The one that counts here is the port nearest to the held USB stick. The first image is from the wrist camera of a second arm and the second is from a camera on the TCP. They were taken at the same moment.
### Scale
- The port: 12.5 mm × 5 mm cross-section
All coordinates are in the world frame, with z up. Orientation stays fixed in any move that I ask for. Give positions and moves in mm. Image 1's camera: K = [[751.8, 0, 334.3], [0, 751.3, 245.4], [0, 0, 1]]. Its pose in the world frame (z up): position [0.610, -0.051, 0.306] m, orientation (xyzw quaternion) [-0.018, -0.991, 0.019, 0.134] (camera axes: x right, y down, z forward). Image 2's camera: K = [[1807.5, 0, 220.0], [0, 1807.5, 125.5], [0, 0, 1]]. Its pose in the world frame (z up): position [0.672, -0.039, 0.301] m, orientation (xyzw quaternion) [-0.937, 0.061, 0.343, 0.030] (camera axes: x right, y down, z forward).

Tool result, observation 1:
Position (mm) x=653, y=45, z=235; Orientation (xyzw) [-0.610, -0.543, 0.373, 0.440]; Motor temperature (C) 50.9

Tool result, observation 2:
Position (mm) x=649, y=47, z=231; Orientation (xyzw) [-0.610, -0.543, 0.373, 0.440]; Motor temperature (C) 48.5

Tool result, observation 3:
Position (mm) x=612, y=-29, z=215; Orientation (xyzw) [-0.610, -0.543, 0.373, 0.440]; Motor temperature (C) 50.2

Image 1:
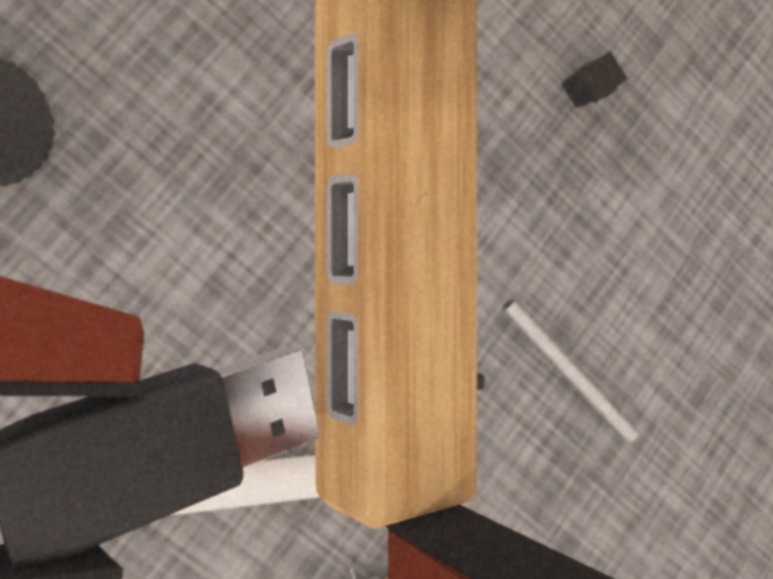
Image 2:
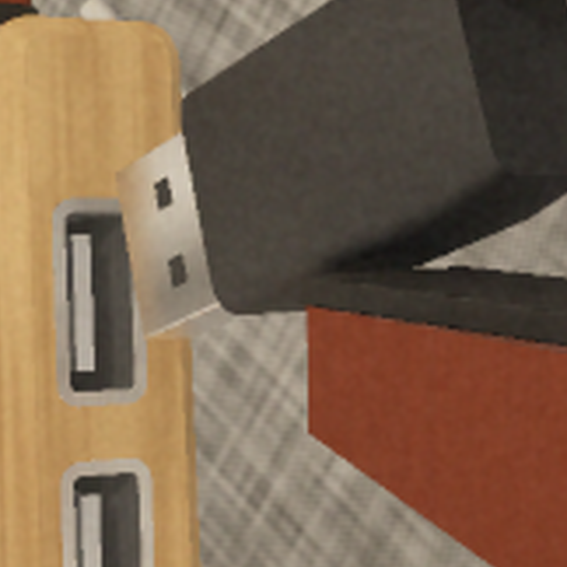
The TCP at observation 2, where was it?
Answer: x=649, y=47, z=231

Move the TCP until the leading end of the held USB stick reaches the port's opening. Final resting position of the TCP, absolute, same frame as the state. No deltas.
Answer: x=607, y=-32, z=215

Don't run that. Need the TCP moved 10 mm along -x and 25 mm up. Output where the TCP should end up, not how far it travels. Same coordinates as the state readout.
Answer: x=602, y=-29, z=240

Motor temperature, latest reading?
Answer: 50.2 C
